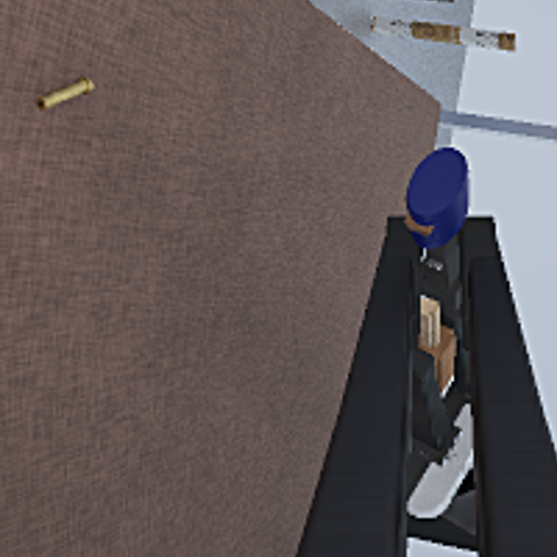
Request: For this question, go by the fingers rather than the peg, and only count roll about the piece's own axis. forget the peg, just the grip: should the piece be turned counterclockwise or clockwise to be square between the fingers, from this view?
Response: counterclockwise
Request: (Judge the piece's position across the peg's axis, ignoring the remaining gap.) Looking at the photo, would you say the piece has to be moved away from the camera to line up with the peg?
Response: Yes
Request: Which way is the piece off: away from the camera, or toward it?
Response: toward
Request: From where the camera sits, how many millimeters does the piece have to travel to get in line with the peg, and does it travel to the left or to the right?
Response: 4.6 mm, to the left
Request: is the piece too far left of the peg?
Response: no
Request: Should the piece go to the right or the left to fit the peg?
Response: It should go to the left.
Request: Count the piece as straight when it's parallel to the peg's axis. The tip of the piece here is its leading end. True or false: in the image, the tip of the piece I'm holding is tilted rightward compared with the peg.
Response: True
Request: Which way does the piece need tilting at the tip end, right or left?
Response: Left
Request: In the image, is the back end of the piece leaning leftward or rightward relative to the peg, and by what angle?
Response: Leftward, 2.0°
